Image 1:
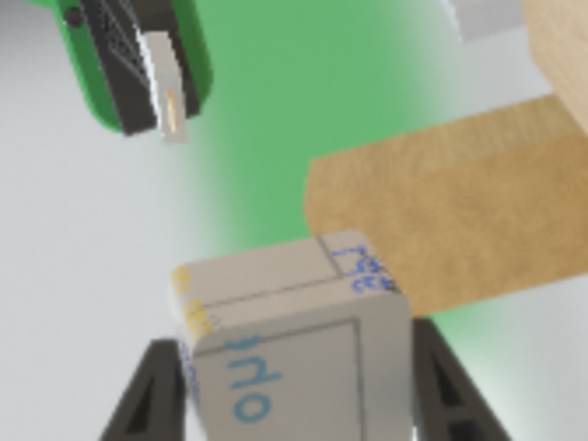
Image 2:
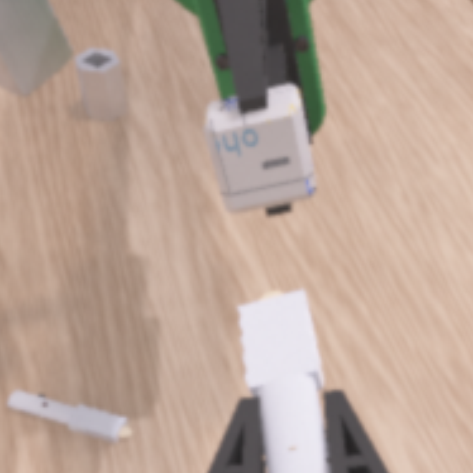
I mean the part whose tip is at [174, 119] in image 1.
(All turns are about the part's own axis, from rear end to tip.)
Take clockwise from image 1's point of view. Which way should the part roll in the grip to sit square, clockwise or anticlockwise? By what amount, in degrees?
9 degrees anticlockwise
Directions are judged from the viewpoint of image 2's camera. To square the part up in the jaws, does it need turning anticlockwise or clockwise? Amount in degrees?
9 degrees clockwise
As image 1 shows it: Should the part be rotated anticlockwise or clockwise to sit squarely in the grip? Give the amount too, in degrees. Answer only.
9 degrees anticlockwise
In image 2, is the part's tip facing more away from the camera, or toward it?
away
